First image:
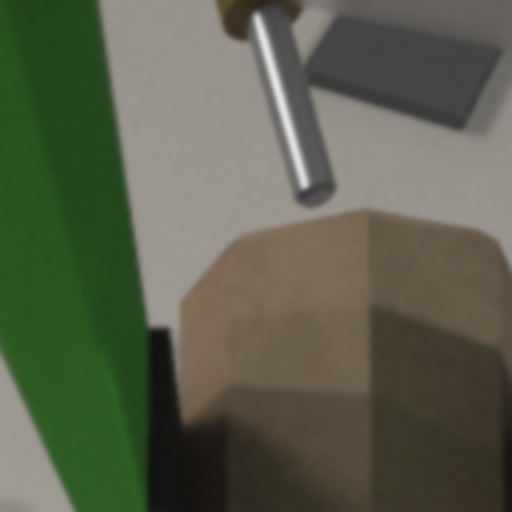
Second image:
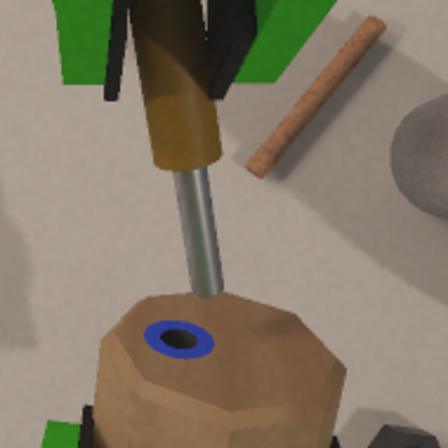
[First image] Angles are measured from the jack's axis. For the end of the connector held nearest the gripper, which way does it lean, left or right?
left

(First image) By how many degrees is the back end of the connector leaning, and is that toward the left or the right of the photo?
15°, toward the left.

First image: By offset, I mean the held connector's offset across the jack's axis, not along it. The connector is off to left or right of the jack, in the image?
Right
